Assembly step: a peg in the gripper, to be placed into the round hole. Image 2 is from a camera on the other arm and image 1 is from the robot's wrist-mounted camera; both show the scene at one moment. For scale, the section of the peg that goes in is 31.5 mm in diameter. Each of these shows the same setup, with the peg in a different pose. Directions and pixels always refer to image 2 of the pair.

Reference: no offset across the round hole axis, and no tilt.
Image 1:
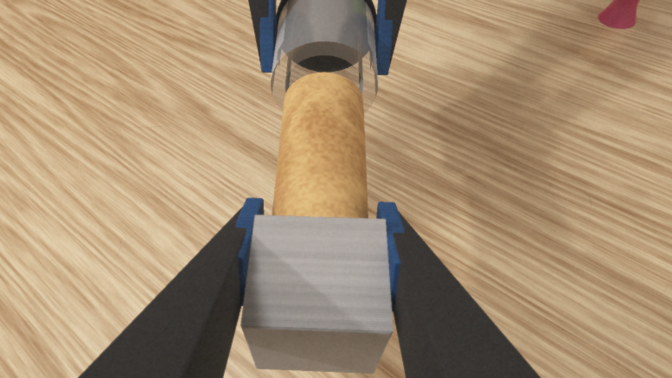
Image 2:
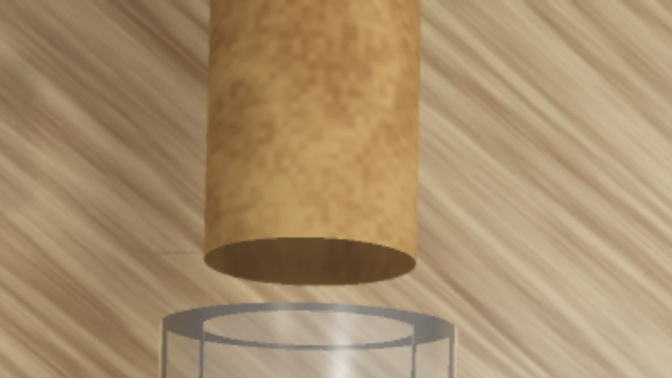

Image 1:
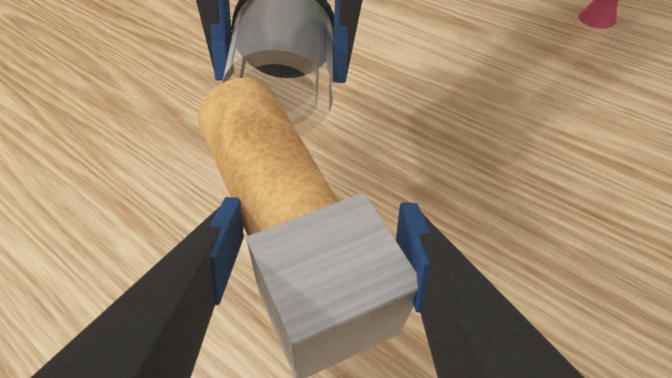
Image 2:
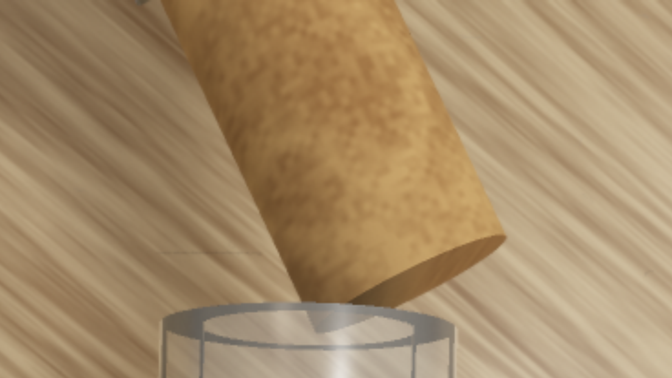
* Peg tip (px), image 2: (409, 286)

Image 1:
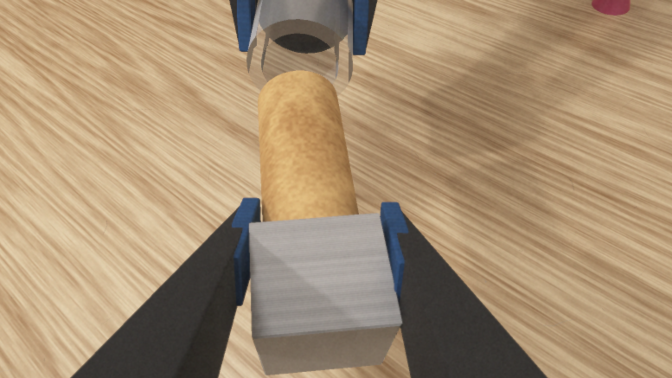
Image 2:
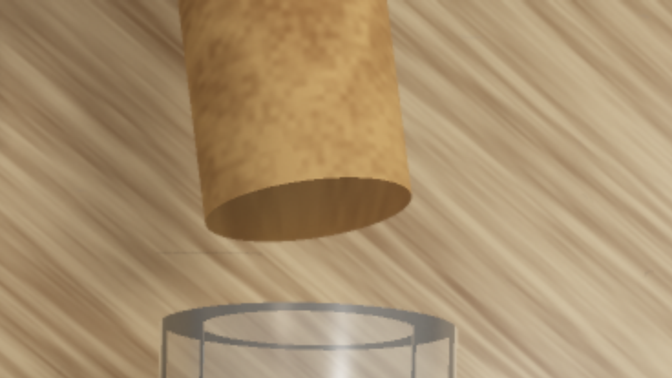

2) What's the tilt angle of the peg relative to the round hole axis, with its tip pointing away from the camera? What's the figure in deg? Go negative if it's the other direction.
0
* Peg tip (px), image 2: (308, 212)

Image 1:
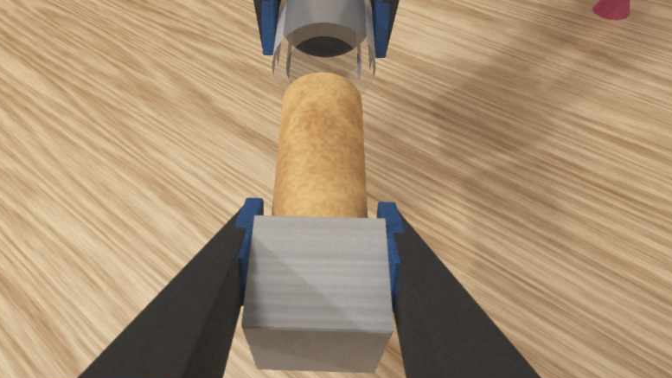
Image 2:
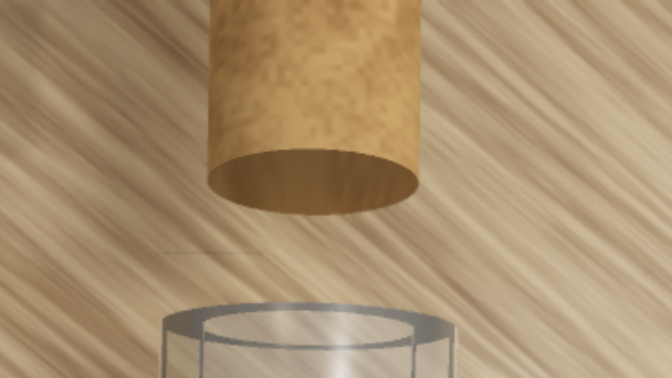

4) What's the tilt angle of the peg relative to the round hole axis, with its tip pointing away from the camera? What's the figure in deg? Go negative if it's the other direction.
0
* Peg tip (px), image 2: (312, 185)

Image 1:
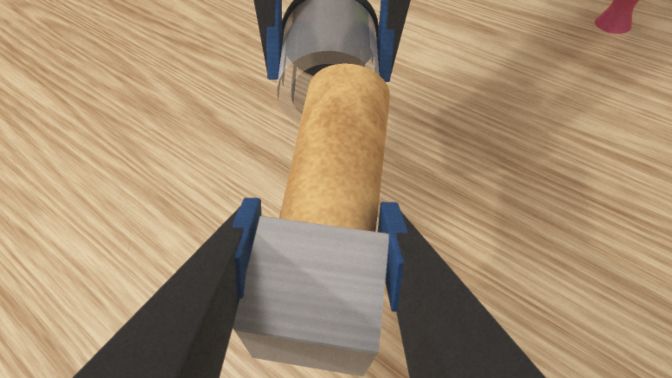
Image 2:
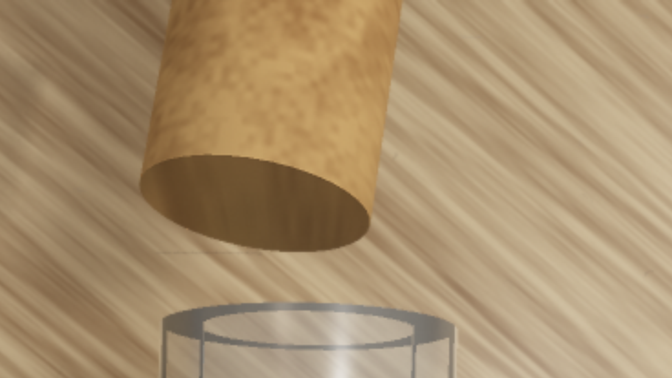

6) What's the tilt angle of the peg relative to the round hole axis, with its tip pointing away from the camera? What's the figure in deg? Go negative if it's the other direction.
-6
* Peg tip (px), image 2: (255, 209)

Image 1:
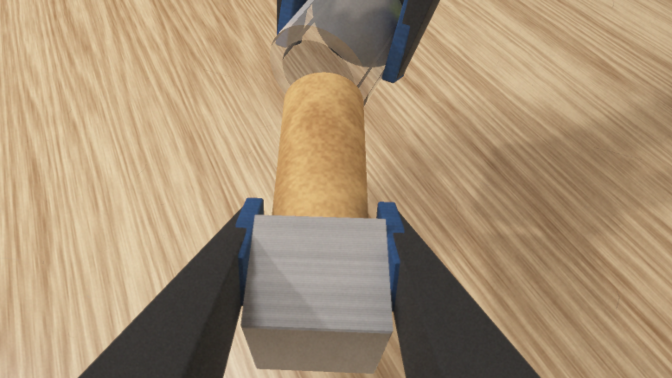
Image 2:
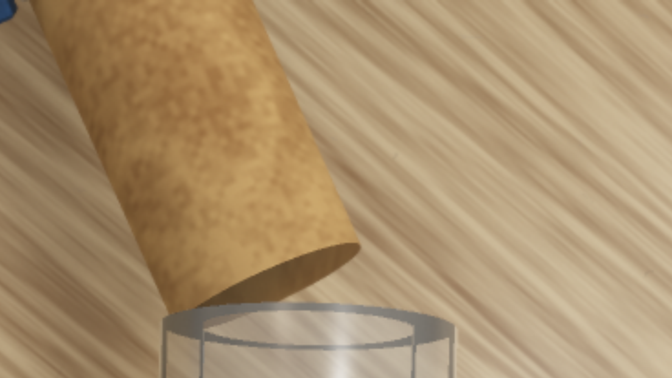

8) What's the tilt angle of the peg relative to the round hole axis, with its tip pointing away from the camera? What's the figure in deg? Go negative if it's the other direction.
+1
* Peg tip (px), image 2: (268, 289)
